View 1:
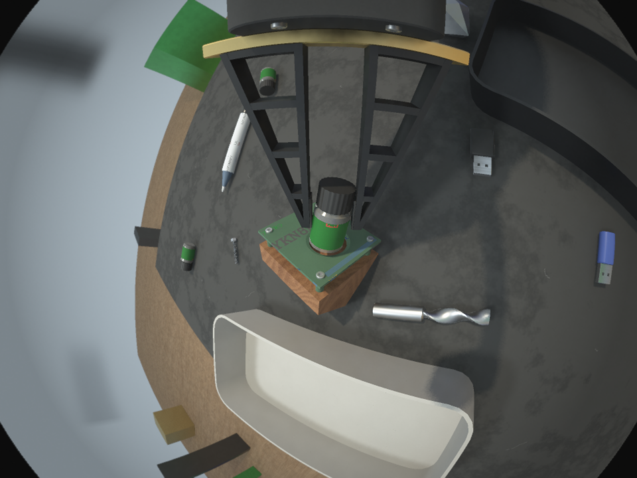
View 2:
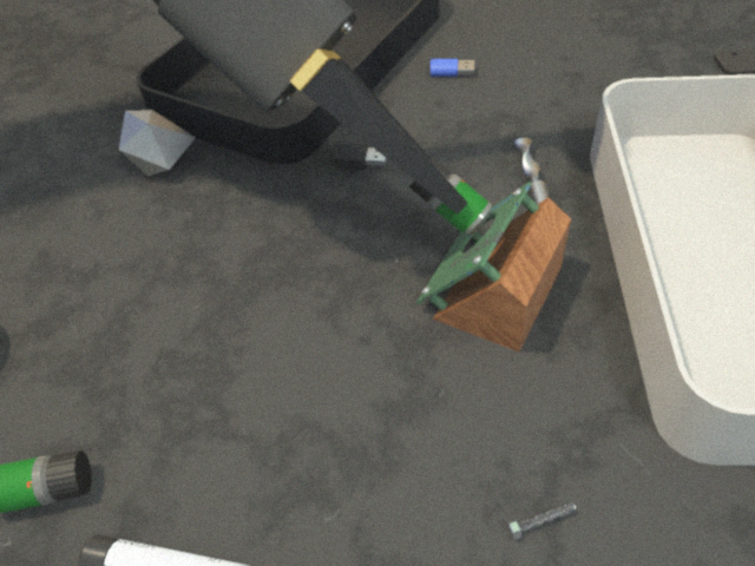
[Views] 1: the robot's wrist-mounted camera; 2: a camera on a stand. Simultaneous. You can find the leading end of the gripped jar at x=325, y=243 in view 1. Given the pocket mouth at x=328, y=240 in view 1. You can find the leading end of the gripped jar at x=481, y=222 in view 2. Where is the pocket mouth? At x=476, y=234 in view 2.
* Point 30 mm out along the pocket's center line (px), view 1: x=331, y=200
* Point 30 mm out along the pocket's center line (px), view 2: x=433, y=194
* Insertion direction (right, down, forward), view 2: [0.74, 0.65, 0.17]
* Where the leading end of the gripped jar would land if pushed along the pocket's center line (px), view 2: x=485, y=226
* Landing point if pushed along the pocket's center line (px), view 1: x=325, y=247
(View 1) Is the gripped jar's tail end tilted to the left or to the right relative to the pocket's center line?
Right
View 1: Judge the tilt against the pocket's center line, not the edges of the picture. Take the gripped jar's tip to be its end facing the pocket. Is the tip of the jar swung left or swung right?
It's swung left.
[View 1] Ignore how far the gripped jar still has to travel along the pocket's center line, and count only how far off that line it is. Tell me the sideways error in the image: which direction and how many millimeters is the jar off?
Left, 1.4 mm
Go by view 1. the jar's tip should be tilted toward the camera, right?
no
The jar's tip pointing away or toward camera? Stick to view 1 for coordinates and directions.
toward
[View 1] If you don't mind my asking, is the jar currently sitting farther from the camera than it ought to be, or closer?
closer
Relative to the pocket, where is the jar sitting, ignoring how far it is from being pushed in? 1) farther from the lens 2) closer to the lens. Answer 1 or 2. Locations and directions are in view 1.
2
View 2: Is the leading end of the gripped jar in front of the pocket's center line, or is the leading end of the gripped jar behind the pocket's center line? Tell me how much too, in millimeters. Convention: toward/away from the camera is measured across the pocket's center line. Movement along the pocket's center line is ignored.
1.9 mm in front
